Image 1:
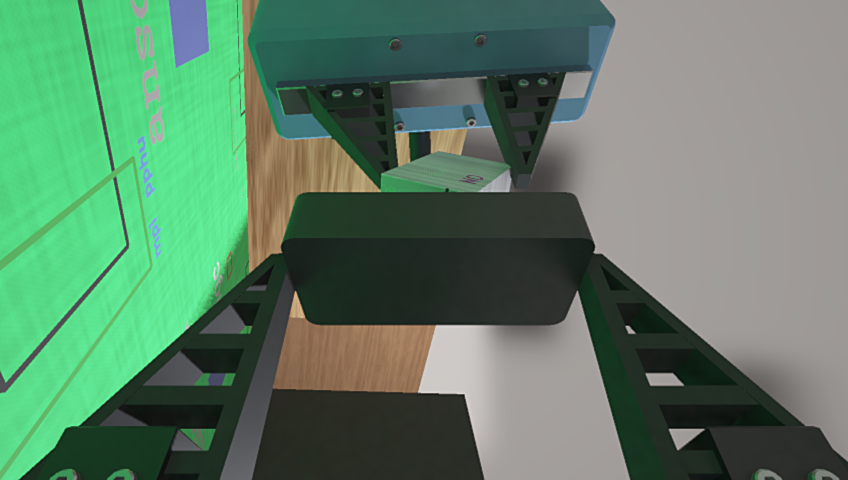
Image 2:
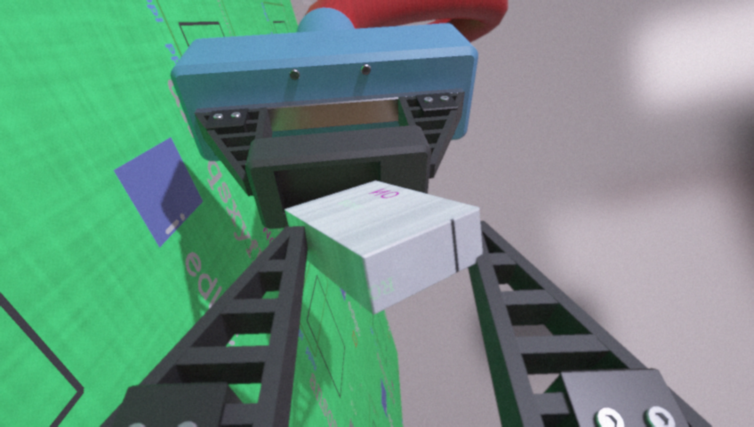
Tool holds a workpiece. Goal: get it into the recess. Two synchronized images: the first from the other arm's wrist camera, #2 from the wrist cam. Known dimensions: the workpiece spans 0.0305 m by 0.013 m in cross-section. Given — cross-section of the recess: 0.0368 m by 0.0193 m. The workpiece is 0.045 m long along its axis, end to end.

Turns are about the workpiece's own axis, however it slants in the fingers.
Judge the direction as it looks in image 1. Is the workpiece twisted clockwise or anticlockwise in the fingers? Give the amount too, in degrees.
clockwise, 9°

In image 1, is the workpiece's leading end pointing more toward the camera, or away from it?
toward

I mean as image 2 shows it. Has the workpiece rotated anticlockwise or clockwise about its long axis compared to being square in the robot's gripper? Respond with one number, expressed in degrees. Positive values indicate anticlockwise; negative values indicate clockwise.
9

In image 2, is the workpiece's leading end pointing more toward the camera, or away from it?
away

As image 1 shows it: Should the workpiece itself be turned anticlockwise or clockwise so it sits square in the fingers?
anticlockwise
